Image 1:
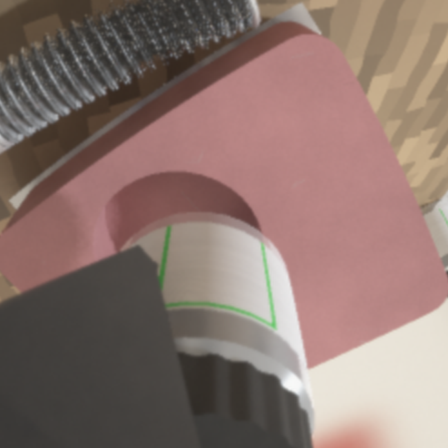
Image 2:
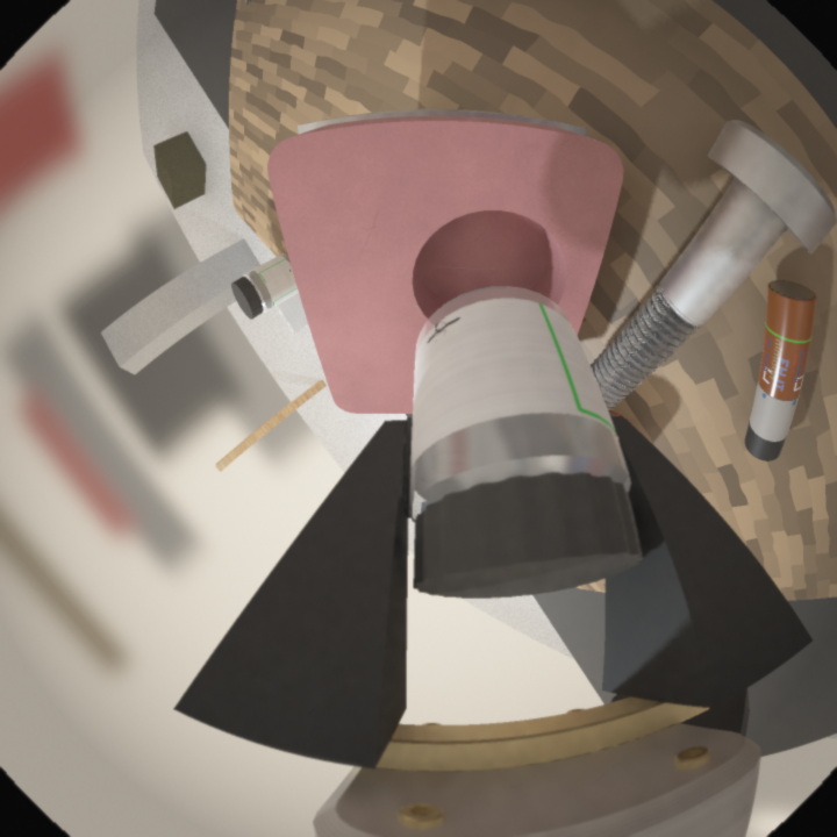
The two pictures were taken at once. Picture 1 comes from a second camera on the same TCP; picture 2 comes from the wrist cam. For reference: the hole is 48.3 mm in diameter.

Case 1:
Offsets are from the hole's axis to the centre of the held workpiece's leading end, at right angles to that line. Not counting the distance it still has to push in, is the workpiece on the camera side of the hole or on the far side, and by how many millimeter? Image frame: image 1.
On the camera side, 3 mm.
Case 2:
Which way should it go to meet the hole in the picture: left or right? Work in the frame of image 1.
Left
